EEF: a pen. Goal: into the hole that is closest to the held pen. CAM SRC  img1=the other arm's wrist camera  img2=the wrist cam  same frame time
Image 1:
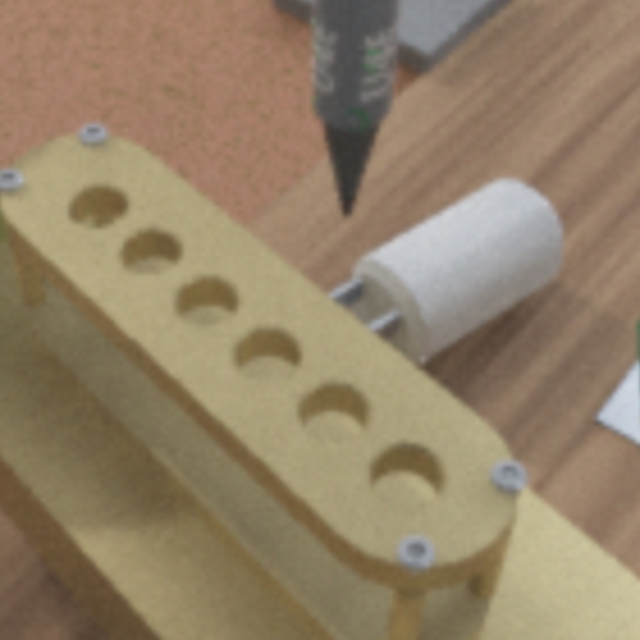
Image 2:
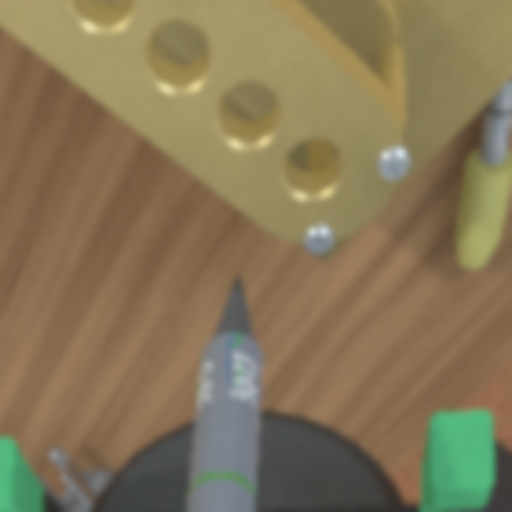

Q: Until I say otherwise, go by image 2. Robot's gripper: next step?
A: It's lined up and straight, so guide it straight in.
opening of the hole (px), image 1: (334, 411)
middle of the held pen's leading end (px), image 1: (346, 214)
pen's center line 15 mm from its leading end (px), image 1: (351, 124)
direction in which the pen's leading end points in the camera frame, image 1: [0.04, 0.66, 0.75]
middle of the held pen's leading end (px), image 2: (238, 278)
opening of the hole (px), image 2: (248, 116)
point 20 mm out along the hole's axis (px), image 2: (243, 189)
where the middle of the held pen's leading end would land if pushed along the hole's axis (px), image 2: (249, 116)
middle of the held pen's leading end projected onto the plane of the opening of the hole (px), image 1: (335, 411)
